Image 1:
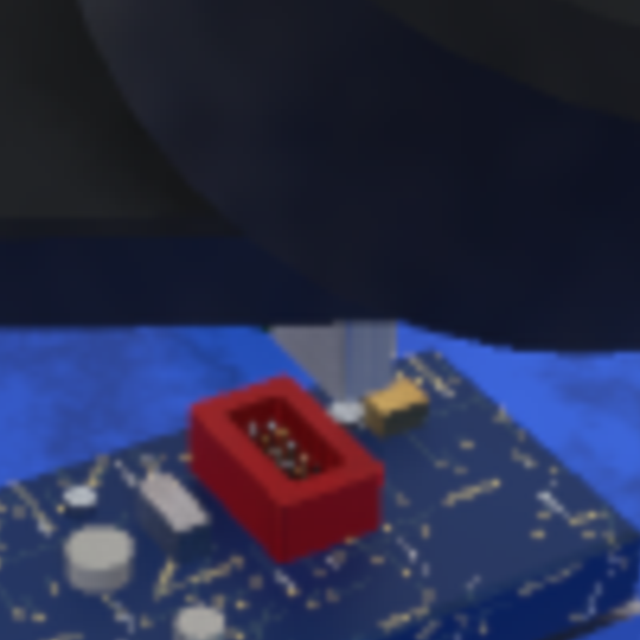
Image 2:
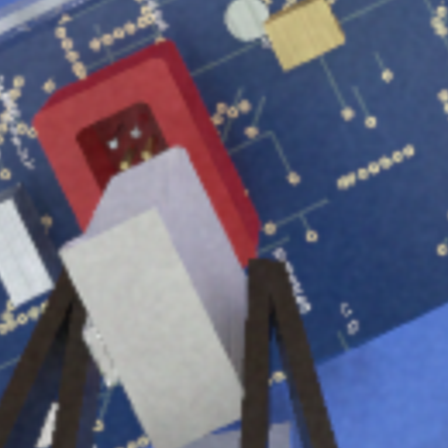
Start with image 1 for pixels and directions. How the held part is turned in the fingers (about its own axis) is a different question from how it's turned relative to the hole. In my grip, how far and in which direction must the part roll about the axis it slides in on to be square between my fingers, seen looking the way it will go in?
25.8° clockwise
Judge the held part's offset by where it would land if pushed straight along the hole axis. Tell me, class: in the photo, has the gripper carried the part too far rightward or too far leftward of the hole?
It has carried it too far rightward.
